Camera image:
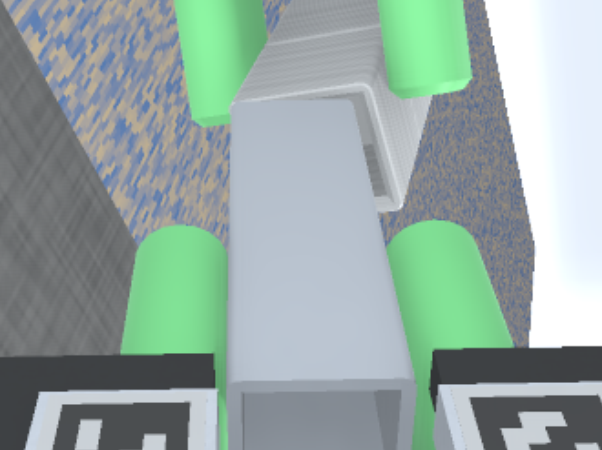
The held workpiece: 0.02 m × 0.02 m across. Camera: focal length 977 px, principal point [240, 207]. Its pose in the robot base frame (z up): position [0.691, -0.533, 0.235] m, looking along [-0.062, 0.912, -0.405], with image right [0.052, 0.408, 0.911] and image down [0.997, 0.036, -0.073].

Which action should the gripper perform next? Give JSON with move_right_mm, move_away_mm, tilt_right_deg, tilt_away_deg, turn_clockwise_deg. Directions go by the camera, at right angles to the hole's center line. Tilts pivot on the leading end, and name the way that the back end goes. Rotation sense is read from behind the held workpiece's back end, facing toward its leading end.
{"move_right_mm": 4.0, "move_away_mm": 2.8, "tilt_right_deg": -14, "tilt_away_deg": 10, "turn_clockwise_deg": -16}
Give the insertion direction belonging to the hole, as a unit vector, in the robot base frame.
[-0.61, 0.79, -0.01]
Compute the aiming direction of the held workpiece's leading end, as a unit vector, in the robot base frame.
[-0.58, 0.76, -0.31]
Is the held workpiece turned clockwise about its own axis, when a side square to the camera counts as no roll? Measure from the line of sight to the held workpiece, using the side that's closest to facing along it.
yes
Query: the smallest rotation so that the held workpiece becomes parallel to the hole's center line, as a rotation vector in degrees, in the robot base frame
[14, 10, 0]
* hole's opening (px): [315, 157]
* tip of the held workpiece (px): [292, 154]
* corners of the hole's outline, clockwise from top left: [244, 115], [357, 99], [386, 200], [278, 210]
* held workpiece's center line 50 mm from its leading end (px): [310, 347]
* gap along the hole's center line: 5.7 mm
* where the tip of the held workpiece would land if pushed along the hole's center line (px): [299, 136]
